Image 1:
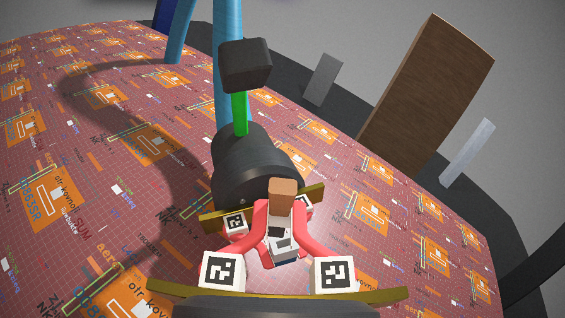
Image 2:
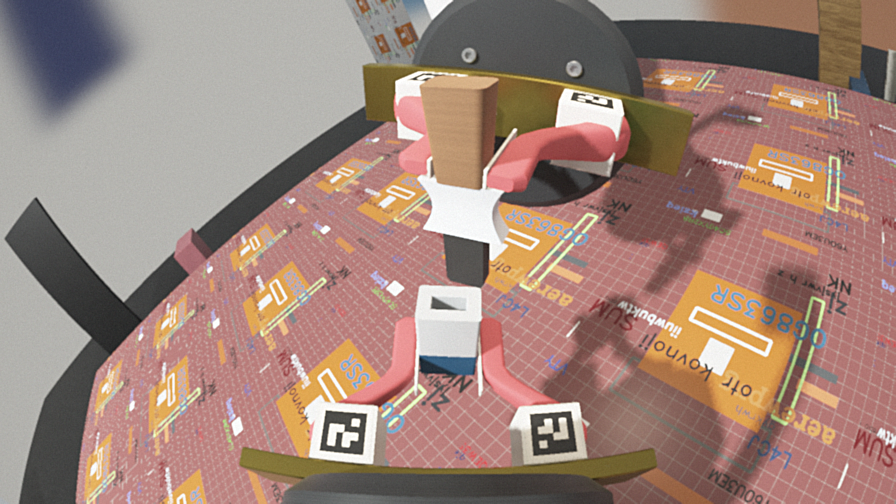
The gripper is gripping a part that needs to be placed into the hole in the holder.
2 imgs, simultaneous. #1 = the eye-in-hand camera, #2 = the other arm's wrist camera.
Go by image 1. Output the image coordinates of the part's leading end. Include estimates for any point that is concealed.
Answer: (275, 234)

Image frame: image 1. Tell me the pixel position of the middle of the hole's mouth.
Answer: (283, 243)

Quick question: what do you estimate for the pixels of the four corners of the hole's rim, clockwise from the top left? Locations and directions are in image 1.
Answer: (275, 241), (289, 237), (292, 244), (277, 248)

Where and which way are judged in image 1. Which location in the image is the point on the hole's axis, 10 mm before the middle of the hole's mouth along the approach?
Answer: (284, 237)

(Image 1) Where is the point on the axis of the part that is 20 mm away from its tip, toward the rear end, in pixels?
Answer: (278, 218)

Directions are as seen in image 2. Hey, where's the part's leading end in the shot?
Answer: (468, 279)

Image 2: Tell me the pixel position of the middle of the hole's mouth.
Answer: (449, 302)

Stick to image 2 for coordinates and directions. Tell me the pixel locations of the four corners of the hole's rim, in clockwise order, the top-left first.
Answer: (432, 295), (467, 296), (466, 310), (430, 308)

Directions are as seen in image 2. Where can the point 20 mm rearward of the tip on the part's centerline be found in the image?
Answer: (465, 214)

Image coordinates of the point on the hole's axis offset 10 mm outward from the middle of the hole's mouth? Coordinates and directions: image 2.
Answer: (449, 277)

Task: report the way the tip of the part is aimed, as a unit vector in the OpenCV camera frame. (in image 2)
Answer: [0.06, 0.78, 0.63]

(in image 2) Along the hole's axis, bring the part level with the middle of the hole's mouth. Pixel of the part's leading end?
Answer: (466, 310)

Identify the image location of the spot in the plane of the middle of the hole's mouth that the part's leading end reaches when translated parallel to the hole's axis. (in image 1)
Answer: (275, 241)

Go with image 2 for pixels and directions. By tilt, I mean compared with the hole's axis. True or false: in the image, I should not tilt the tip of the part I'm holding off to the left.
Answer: False

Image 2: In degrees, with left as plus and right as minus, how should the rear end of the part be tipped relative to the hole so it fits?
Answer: -4°

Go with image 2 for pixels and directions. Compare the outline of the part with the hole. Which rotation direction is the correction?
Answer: Counterclockwise

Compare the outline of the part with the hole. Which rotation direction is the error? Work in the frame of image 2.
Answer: Clockwise

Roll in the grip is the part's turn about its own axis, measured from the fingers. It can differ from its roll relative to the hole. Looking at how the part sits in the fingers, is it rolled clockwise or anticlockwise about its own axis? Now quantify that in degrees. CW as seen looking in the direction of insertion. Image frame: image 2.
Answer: 2 deg clockwise

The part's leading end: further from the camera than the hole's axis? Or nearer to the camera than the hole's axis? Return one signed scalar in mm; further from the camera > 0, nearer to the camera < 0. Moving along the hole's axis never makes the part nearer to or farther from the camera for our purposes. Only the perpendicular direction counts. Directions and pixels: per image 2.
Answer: -3

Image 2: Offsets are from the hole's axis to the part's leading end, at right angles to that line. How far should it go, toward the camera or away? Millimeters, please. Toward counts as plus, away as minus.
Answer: -3 mm

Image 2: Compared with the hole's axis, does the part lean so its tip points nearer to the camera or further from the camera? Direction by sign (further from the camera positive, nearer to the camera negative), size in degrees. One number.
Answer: 0

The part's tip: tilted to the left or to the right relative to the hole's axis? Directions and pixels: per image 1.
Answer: Left

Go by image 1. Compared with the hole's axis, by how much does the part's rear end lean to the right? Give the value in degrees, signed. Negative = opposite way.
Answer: 4
